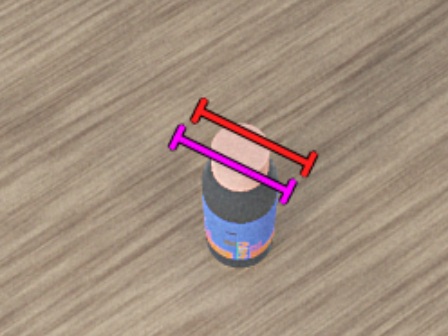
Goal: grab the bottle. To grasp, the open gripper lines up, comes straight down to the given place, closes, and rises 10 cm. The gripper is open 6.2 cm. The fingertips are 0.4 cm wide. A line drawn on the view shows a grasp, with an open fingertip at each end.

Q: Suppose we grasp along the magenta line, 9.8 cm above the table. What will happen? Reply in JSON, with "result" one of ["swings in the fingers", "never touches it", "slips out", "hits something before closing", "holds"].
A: {"result": "holds"}
